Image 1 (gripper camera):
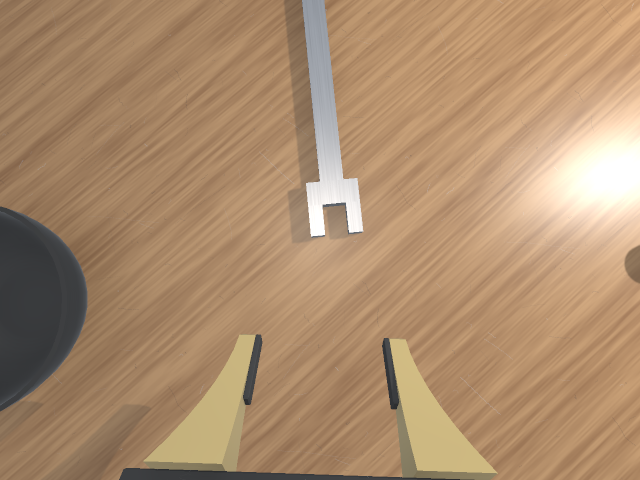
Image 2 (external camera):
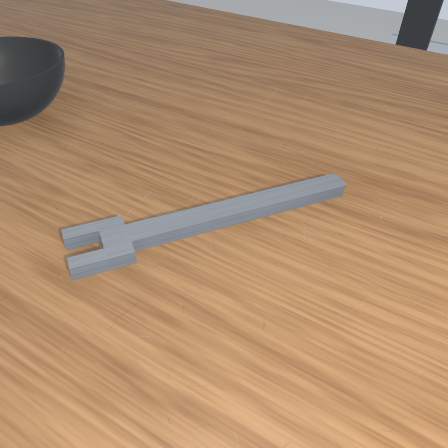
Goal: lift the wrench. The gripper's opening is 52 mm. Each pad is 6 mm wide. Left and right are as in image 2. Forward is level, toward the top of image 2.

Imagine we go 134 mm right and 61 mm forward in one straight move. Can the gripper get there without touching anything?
Yes
